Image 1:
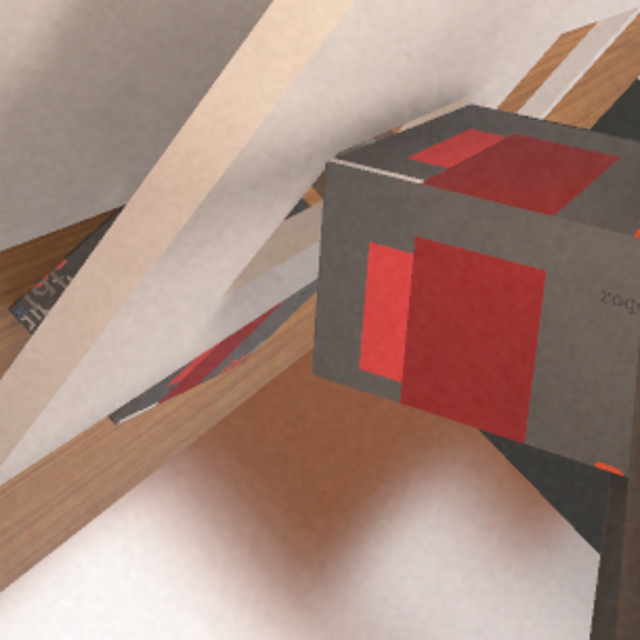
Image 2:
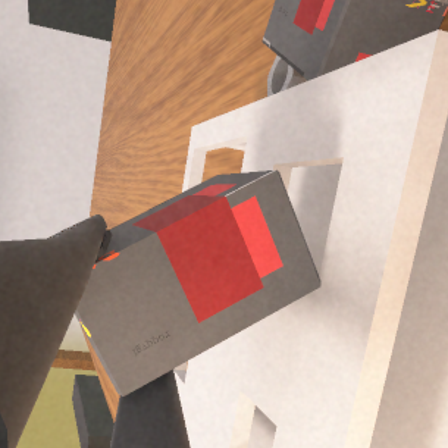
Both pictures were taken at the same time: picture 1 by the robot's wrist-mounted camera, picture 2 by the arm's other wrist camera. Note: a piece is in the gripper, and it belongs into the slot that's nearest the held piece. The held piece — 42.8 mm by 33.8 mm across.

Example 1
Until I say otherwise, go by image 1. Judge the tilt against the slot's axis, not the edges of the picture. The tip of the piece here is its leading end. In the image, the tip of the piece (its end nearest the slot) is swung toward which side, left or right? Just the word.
left

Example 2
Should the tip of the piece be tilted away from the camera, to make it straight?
No

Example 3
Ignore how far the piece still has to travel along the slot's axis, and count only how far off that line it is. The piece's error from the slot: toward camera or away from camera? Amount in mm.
Toward camera, 4 mm.

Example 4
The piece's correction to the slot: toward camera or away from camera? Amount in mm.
Away from camera, 4 mm.

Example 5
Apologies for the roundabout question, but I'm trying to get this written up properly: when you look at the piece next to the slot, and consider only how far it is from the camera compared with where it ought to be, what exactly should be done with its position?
Move it farther from the camera
